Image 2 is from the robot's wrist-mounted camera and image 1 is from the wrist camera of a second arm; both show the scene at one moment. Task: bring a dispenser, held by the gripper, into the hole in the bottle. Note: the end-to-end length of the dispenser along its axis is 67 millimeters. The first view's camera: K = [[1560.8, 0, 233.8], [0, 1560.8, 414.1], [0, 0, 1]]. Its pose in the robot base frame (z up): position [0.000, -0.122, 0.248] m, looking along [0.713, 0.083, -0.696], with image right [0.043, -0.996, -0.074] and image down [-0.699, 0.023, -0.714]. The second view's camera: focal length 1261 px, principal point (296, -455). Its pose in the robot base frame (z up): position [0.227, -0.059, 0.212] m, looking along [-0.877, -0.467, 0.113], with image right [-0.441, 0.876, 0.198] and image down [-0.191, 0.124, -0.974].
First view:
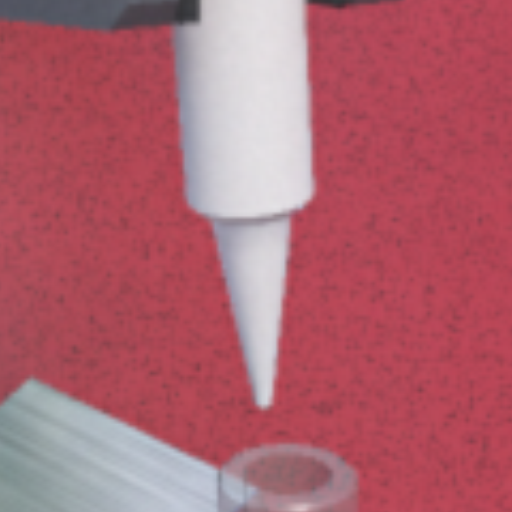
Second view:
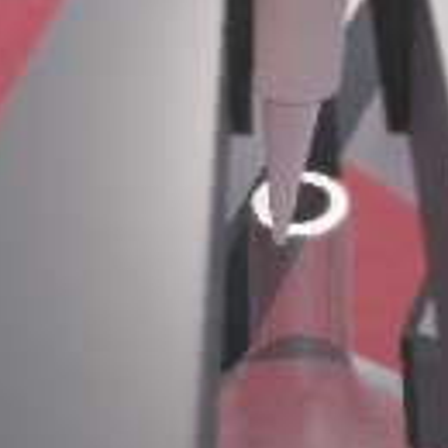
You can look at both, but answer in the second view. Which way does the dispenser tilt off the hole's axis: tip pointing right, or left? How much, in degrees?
Left, 4°
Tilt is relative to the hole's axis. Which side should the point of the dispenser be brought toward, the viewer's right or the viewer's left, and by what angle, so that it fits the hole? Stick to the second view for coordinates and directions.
The viewer's right, 4°
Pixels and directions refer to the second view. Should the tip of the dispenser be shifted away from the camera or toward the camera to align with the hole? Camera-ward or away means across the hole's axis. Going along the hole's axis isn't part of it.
Away
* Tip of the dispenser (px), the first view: (263, 403)
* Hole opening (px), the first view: (287, 473)
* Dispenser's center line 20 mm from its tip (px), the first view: (248, 181)
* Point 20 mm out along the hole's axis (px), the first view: (289, 239)
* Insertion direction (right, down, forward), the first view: [0.01, 0.90, 0.43]
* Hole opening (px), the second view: (300, 202)
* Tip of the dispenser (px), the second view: (279, 240)
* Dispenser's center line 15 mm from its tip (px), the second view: (289, 110)
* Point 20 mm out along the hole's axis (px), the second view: (300, 38)
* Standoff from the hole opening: 2.1 mm
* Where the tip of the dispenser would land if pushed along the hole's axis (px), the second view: (279, 258)
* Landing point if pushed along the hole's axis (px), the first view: (263, 425)
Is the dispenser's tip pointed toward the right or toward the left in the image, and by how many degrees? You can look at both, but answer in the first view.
Toward the right, 3°
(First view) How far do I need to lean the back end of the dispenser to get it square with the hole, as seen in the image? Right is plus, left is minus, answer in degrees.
3°
